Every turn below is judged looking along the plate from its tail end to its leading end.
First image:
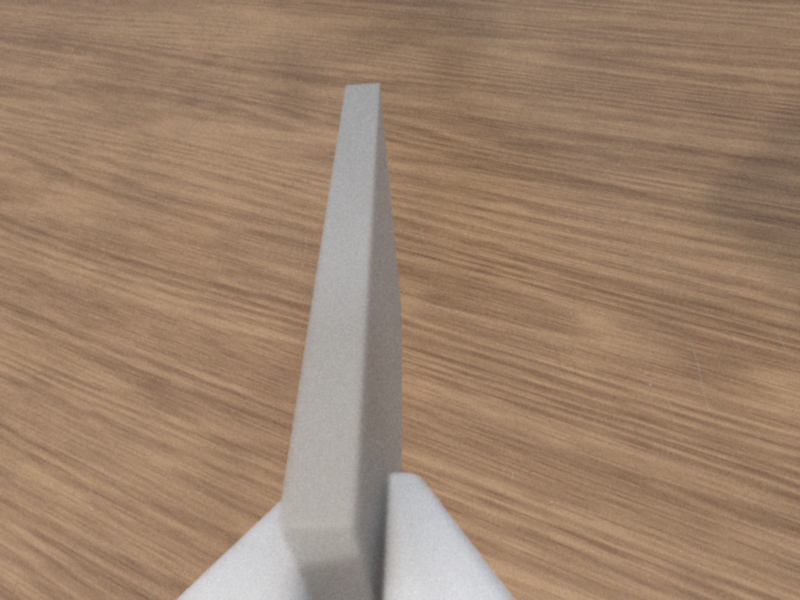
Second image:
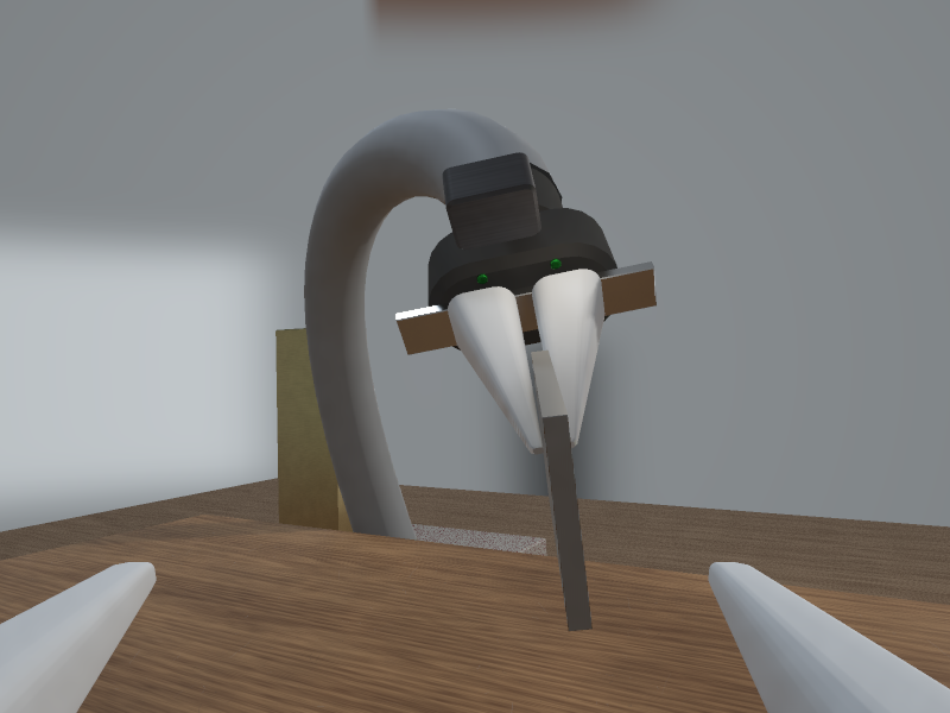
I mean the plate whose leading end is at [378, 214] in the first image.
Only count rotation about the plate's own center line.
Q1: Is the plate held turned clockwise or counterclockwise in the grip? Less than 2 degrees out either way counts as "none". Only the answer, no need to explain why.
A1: Counterclockwise
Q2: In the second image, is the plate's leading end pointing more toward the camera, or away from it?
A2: Toward
